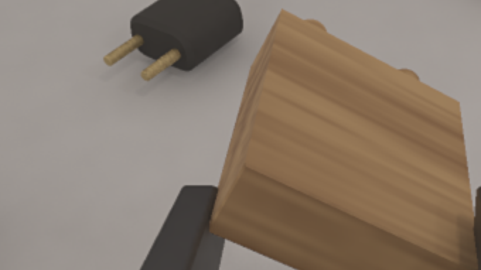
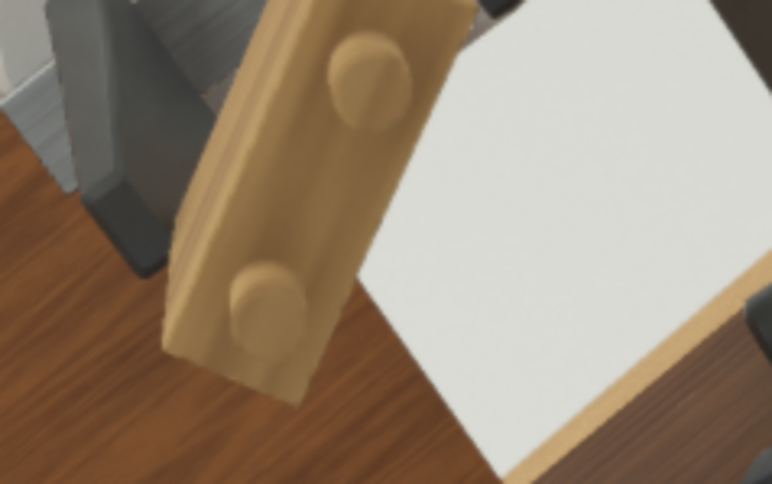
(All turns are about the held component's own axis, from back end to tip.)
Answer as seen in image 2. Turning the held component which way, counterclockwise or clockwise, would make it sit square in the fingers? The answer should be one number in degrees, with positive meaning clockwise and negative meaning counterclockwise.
30
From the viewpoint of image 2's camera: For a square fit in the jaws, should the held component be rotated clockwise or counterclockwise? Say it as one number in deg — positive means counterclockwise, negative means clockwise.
-30
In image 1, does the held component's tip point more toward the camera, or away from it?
away
